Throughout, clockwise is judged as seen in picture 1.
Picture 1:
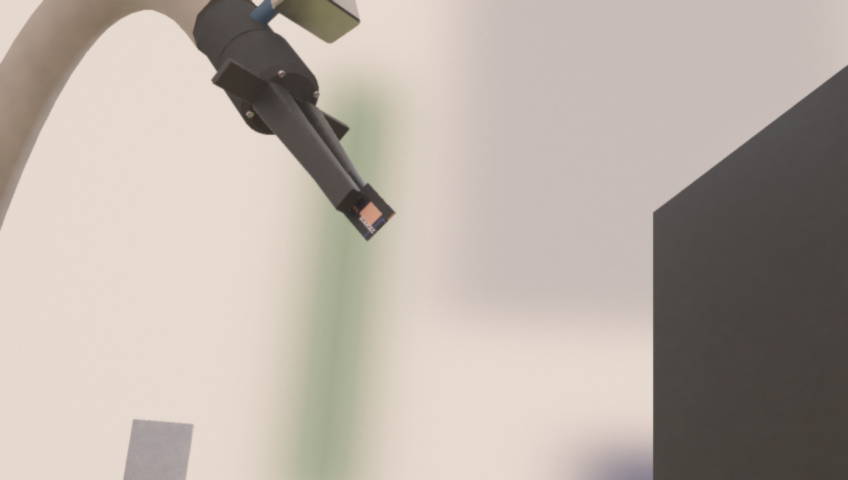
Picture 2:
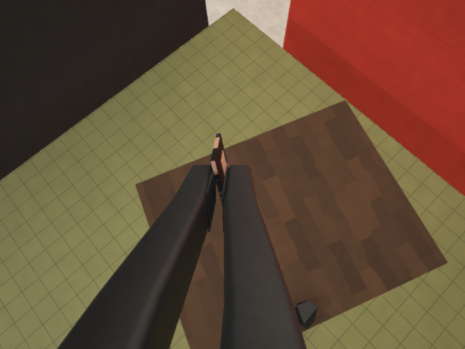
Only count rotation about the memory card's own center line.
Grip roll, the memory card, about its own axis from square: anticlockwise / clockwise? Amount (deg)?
Clockwise, 11 degrees
